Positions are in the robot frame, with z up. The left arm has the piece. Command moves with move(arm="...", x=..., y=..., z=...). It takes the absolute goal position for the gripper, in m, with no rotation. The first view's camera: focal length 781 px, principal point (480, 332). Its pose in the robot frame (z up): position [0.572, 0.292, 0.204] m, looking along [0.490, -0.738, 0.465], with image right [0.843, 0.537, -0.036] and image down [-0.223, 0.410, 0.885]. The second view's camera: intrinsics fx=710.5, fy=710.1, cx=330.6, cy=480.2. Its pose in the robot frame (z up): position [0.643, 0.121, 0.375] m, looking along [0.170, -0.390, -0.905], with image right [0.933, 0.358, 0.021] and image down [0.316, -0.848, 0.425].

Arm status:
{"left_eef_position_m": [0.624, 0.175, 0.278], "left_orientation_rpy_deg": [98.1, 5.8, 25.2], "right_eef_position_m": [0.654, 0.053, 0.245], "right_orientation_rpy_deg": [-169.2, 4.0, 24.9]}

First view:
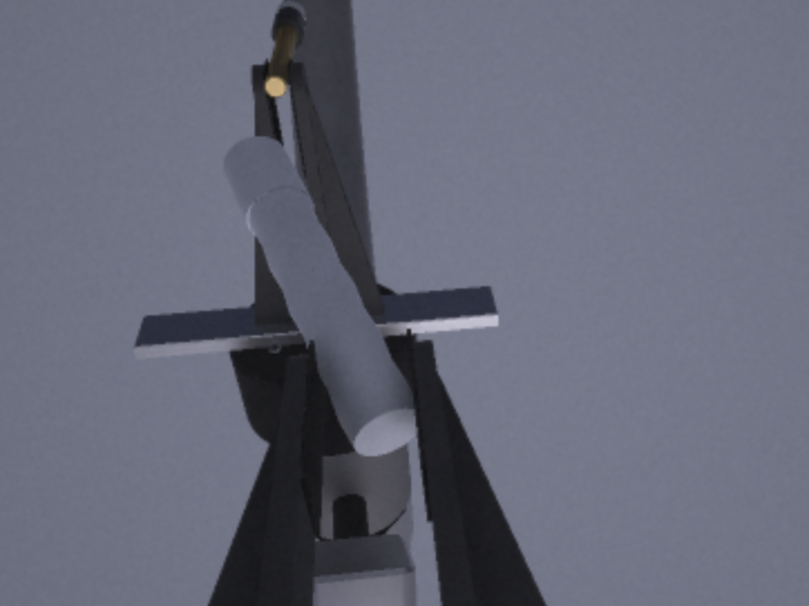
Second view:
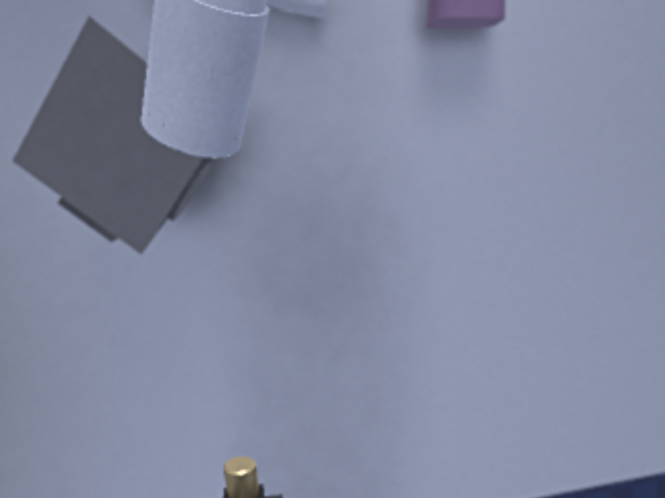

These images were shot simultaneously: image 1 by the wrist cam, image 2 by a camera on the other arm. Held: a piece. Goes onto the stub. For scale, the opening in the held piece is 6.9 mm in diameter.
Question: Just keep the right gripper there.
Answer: move(arm="right", x=0.654, y=0.053, z=0.245)

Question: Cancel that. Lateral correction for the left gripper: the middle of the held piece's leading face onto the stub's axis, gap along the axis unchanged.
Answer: move(arm="left", x=0.624, y=0.175, z=0.280)
